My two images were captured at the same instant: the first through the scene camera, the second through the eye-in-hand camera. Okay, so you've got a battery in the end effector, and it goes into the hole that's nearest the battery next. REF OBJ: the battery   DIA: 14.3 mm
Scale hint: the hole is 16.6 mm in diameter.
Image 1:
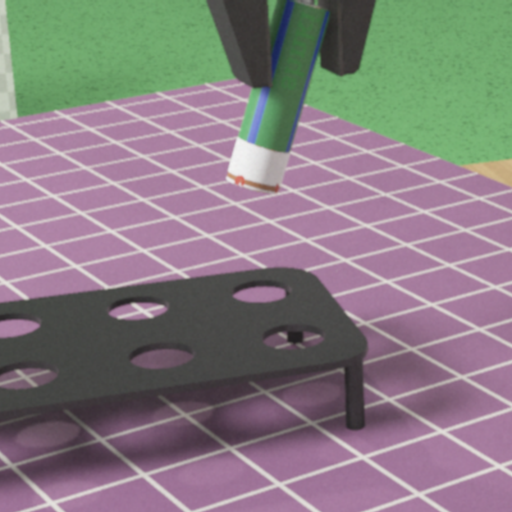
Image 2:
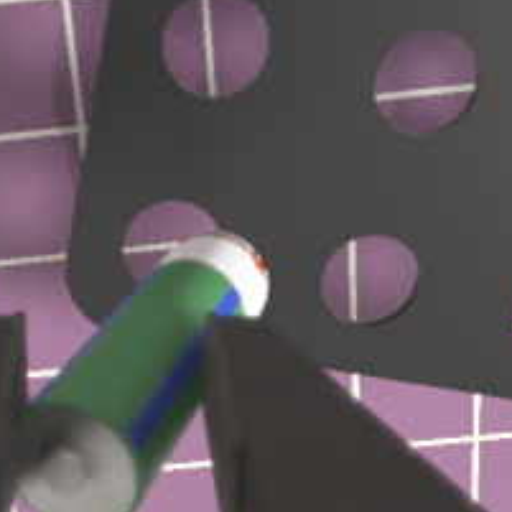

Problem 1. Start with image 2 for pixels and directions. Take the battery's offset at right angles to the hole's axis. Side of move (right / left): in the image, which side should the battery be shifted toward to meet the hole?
Left
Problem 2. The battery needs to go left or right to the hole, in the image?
Left
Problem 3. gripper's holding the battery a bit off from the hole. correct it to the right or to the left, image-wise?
to the left
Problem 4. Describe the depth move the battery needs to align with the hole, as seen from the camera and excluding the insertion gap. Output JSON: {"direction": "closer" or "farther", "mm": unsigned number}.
{"direction": "farther", "mm": 6}
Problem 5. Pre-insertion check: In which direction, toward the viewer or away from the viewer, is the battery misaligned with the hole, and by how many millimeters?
Toward the viewer, 6 mm
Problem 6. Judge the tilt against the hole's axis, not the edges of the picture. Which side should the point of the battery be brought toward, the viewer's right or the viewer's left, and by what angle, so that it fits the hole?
The viewer's left, 21°
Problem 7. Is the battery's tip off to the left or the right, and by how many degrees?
The right, 21°
